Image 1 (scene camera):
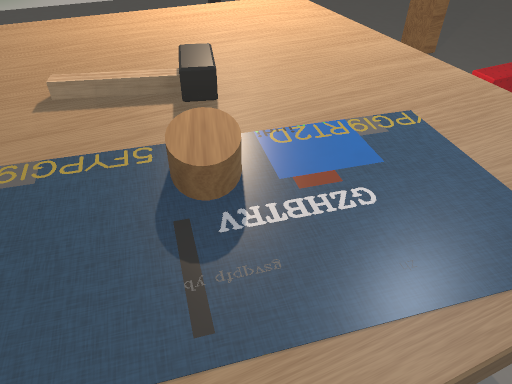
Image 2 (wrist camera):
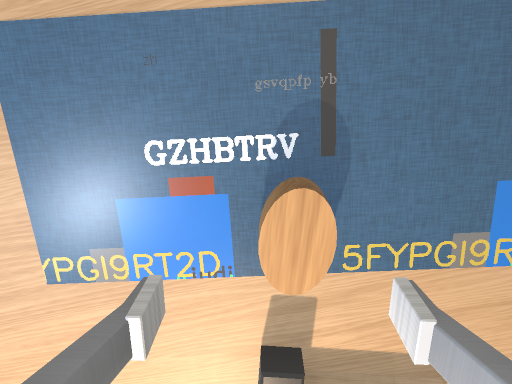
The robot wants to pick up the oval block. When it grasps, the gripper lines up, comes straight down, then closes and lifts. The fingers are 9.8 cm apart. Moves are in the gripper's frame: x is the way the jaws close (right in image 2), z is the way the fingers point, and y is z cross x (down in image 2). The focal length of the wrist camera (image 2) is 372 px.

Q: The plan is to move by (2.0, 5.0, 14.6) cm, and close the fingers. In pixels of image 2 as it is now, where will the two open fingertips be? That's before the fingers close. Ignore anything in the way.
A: (235, 247) and (351, 249)

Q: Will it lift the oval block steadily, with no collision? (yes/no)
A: no

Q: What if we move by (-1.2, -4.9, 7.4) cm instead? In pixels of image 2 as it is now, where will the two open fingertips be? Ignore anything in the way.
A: (170, 149) and (337, 150)

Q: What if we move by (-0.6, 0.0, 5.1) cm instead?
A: (176, 242) and (349, 244)

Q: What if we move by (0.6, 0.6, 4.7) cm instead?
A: (197, 256) and (373, 258)

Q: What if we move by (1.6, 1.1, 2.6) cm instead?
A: (209, 285) and (402, 287)

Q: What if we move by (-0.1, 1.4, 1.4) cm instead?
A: (171, 301) and (375, 303)

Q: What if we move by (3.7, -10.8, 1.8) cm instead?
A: (248, 28) and (501, 28)

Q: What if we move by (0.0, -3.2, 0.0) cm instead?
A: (158, 226) and (399, 228)

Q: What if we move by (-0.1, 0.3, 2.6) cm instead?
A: (175, 269) and (370, 271)
